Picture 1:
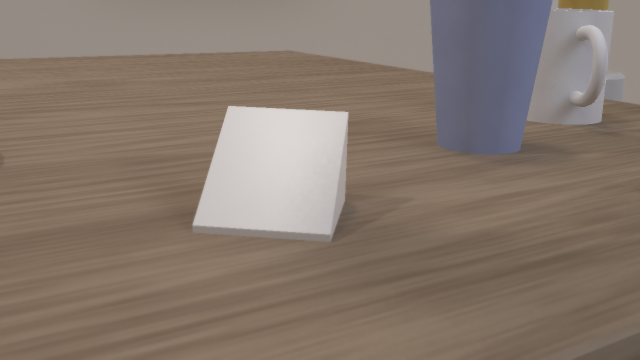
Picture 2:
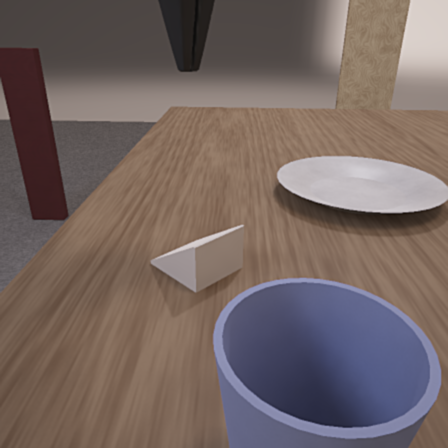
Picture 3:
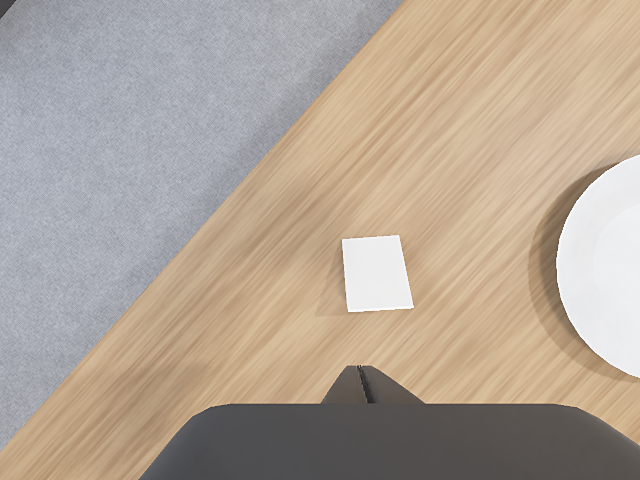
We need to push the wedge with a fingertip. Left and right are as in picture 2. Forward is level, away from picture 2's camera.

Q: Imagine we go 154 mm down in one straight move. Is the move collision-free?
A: No
